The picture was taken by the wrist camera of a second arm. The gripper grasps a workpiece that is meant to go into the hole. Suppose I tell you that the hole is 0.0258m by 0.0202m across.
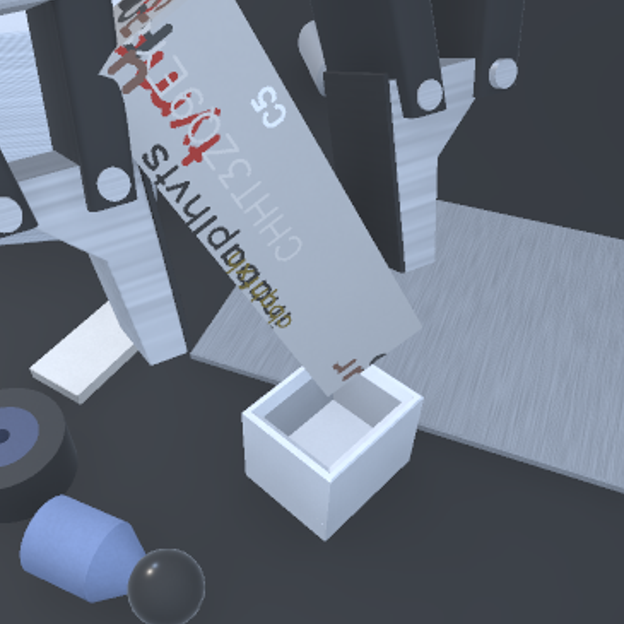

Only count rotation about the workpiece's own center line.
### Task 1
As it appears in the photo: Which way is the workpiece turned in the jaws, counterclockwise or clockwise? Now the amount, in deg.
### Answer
clockwise, 7.3 deg

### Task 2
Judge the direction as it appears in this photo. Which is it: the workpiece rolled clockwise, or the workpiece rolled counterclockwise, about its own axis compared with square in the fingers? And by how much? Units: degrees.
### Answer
clockwise, 7.3 deg

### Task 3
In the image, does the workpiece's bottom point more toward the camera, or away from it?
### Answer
away

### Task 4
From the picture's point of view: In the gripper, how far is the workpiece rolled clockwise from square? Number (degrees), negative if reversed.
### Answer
+7.3
